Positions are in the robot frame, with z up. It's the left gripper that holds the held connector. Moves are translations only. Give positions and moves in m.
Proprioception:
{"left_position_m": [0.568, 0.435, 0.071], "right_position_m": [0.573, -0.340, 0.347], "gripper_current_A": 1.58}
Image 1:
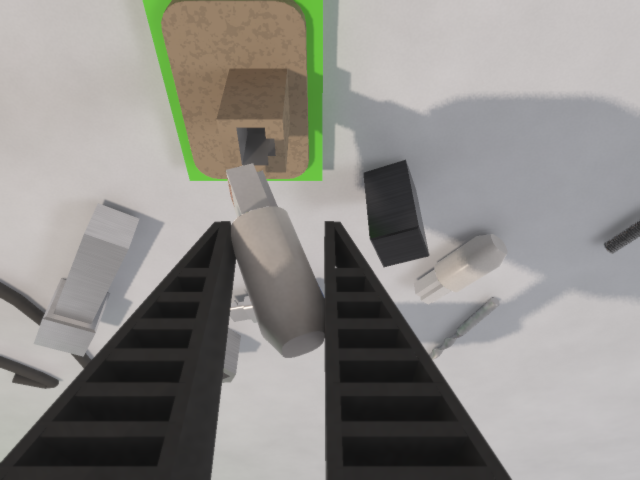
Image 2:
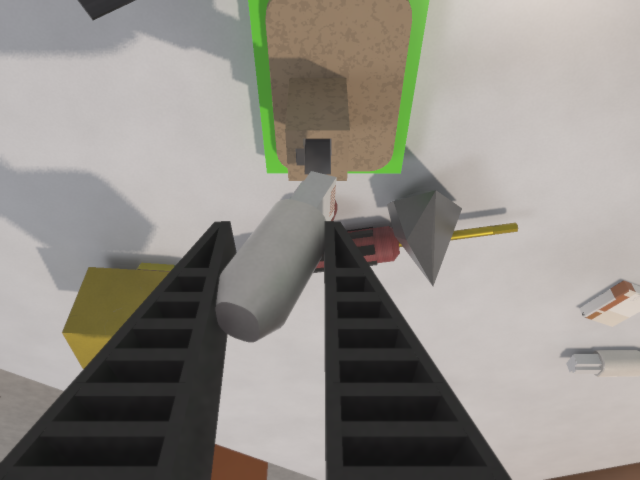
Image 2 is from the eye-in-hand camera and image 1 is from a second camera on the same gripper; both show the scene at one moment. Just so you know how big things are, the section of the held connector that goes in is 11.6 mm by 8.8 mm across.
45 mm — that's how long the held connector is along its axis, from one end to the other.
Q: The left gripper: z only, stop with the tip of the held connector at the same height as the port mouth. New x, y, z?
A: [0.568, 0.435, 0.057]
